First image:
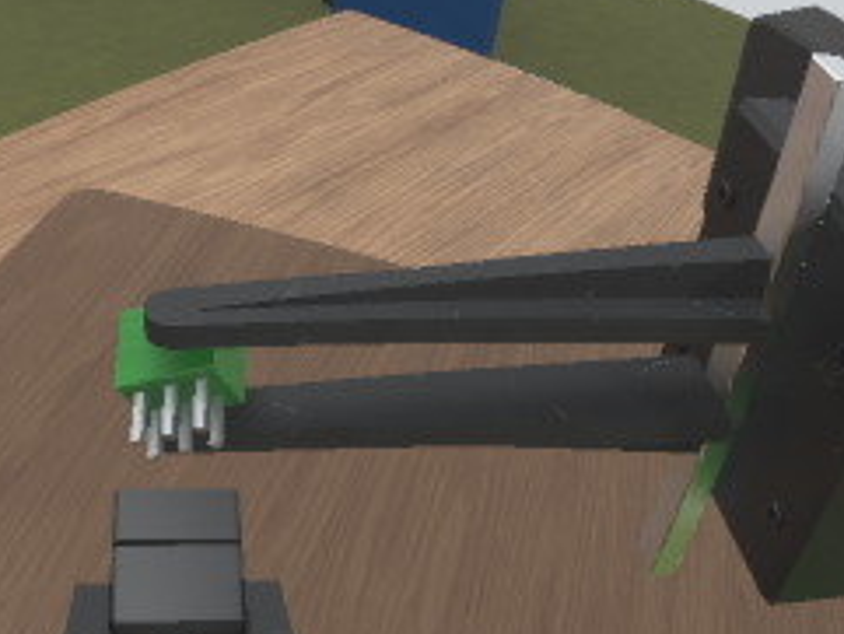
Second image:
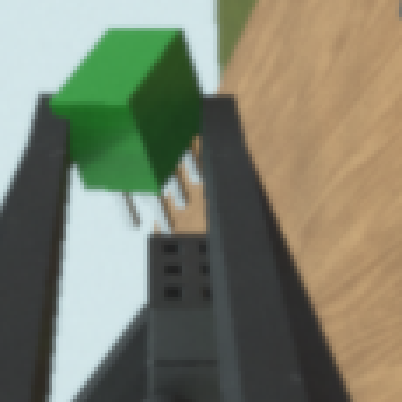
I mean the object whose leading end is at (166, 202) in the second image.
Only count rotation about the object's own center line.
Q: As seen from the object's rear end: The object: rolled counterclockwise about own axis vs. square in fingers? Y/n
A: No

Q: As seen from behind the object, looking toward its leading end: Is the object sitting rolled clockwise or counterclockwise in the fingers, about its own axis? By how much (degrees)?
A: Clockwise, 26°
